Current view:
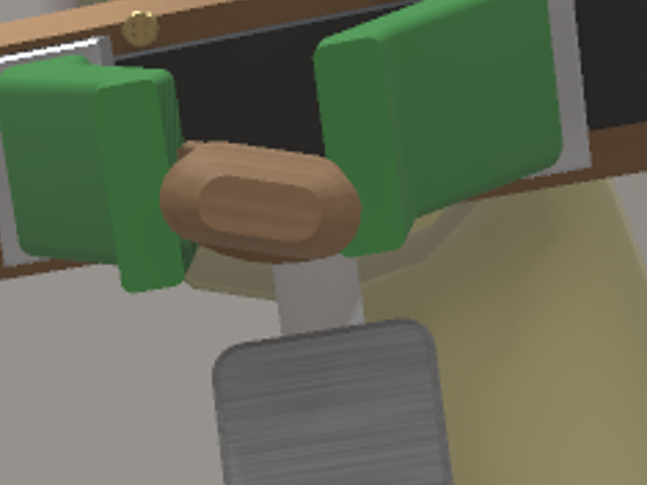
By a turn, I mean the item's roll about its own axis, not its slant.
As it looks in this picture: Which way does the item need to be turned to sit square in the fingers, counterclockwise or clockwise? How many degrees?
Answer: 19° counterclockwise

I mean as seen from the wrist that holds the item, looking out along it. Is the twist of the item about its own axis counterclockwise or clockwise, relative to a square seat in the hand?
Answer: counterclockwise

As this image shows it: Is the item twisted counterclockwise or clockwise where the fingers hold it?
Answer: clockwise
